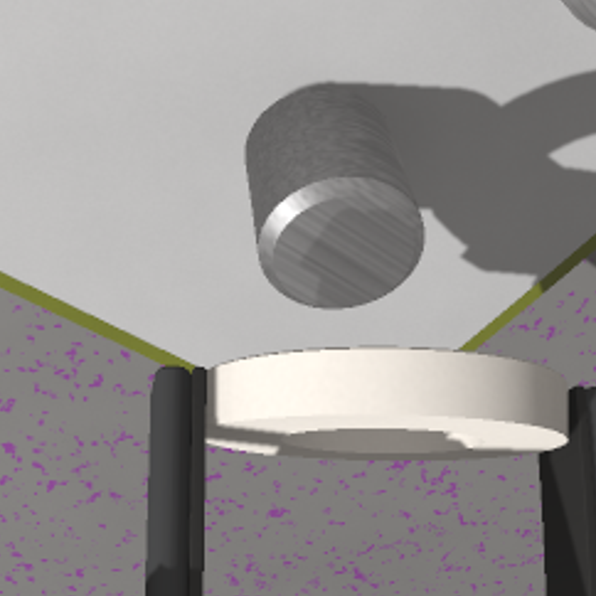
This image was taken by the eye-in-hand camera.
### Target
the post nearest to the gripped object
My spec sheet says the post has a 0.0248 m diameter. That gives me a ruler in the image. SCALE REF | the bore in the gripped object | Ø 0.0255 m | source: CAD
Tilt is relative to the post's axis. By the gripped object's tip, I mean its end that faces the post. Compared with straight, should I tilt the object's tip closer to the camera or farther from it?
Farther from the camera.

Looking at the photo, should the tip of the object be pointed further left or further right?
It should be pointed further left.

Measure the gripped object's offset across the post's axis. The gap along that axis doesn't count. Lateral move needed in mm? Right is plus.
-1 mm

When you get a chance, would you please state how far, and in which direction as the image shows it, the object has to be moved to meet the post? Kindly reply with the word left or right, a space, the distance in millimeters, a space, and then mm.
left 1 mm
